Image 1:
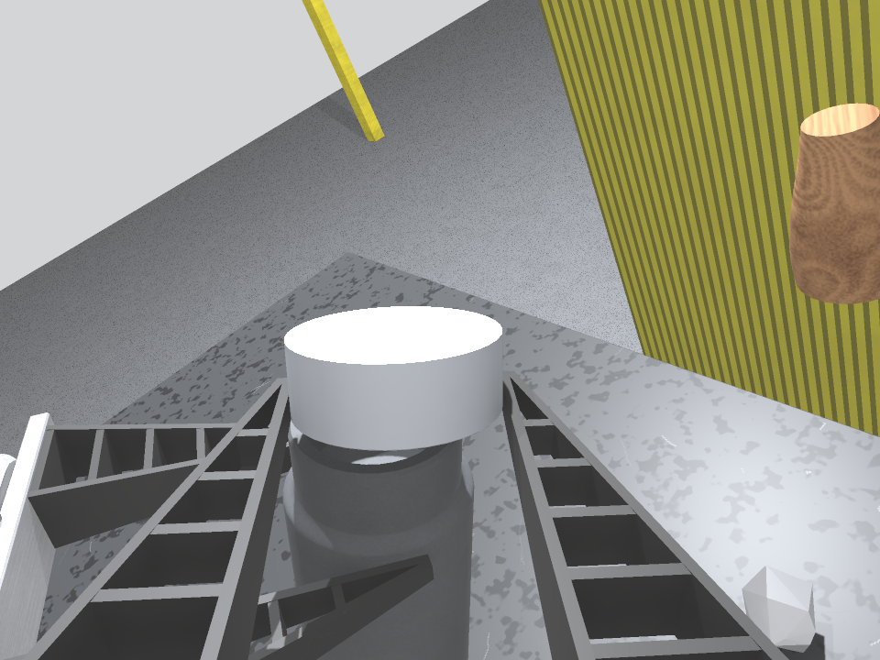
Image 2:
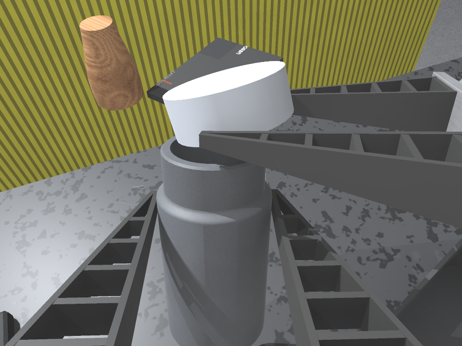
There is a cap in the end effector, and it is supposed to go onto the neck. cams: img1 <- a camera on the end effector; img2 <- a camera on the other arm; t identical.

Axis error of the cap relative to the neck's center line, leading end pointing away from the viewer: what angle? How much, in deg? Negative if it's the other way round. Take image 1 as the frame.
-15

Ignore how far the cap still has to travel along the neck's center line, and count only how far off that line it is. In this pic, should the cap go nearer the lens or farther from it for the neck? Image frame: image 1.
Farther
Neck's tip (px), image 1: [375, 416]
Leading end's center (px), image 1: [397, 406]
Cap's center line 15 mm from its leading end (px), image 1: [394, 347]
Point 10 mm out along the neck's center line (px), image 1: [373, 385]
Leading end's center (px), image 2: [234, 122]
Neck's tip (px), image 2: [213, 145]
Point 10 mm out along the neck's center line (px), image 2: [213, 123]
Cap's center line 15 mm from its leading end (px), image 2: [225, 89]
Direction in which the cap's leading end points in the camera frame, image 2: [0.25, 0.88, 0.39]
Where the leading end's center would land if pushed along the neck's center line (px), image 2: [234, 142]
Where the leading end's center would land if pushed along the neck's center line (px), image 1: [398, 434]

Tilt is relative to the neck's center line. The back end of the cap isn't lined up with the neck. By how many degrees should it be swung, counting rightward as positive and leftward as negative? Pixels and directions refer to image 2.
+15°

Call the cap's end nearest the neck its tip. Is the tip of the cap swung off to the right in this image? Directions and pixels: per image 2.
Yes.
